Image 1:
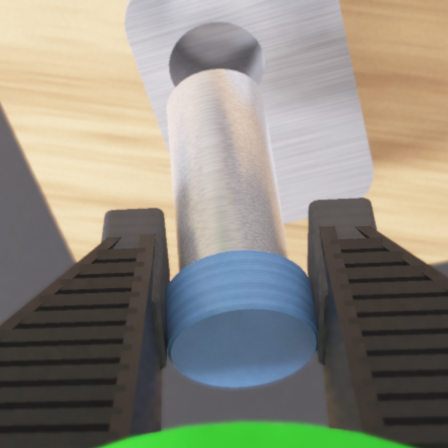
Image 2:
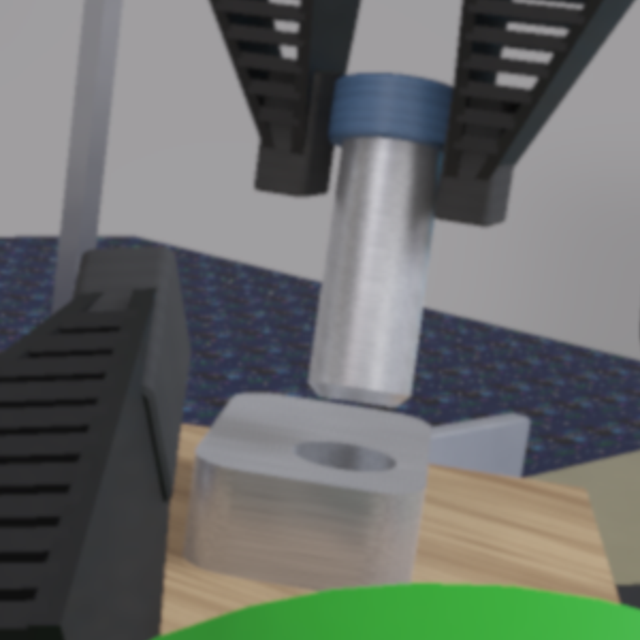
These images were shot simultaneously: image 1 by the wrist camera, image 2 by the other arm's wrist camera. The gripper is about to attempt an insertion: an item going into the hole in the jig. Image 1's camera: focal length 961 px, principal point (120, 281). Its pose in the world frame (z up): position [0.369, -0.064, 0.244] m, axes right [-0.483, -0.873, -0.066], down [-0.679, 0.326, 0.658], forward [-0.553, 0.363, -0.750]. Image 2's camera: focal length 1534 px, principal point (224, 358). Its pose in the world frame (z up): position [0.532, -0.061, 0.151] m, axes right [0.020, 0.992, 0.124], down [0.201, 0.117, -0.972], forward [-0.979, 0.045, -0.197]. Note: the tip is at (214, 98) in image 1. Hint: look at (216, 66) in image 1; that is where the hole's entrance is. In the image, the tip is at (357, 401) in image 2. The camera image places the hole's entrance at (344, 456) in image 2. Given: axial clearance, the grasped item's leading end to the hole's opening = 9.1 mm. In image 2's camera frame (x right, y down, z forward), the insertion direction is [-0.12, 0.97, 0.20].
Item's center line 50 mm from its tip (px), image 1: (242, 342)
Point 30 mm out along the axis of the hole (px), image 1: (218, 160)
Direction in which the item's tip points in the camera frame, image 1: [-0.02, -0.80, 0.60]
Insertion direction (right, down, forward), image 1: [0.07, -0.66, 0.75]
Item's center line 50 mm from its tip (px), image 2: (400, 96)
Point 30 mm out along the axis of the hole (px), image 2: (370, 274)
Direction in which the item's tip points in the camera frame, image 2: [-0.14, 0.99, -0.03]
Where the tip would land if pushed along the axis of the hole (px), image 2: (349, 455)
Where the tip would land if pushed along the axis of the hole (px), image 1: (213, 72)

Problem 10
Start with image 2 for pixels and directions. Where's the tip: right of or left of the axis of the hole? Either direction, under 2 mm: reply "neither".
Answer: neither

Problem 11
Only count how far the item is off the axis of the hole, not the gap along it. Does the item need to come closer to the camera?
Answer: Yes.

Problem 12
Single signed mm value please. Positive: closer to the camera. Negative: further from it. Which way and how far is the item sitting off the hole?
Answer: -1

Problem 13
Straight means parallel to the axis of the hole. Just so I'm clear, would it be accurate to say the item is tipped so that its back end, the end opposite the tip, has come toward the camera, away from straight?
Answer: No

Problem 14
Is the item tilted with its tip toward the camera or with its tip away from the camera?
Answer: It's tilted 13.1° with its tip toward the camera.

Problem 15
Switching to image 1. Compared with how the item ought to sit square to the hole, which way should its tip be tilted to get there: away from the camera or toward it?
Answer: Away from the camera
